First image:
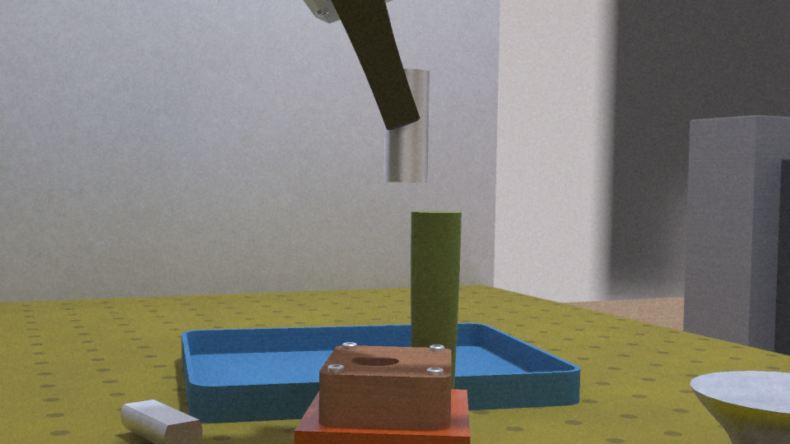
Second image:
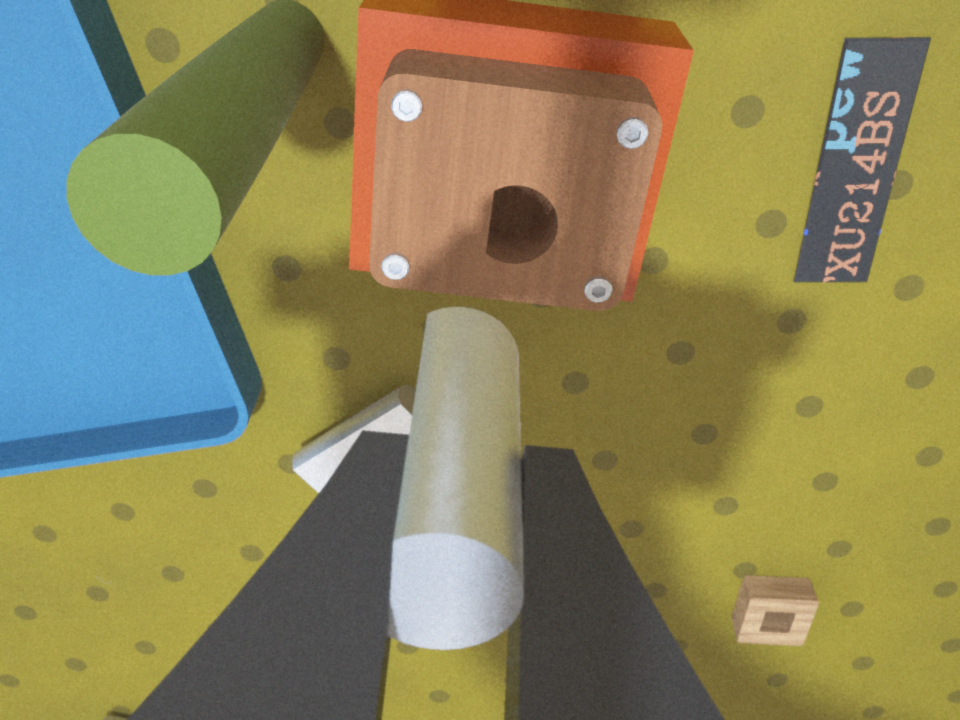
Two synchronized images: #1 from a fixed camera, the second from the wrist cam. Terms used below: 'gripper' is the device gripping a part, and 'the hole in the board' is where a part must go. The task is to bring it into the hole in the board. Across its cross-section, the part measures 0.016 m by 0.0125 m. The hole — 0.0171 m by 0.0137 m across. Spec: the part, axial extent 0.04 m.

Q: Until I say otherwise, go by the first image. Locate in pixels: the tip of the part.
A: (405, 182)

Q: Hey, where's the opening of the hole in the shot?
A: (375, 360)

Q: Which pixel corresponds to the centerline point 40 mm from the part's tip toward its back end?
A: (407, 71)

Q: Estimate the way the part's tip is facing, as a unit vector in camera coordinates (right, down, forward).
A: [-0.02, 1.00, 0.05]

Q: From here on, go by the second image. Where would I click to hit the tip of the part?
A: (458, 359)

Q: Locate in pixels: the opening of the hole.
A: (515, 225)

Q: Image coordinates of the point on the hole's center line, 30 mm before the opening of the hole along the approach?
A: (516, 300)

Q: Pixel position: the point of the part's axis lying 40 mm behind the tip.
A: (438, 594)

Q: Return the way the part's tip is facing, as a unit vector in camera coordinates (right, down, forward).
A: [0.03, -0.55, 0.83]

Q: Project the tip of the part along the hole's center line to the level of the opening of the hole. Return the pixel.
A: (474, 176)

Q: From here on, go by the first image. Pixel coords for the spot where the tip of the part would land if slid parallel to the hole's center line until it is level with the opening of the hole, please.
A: (402, 356)

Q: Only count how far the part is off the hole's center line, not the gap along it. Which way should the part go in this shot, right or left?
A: It should go left.

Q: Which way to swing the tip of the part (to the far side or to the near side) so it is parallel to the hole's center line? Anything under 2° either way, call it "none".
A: none

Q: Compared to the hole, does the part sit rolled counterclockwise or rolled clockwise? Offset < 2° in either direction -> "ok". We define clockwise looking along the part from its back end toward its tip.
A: ok

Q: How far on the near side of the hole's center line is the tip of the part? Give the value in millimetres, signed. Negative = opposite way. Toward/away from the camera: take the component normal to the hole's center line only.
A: -8.7
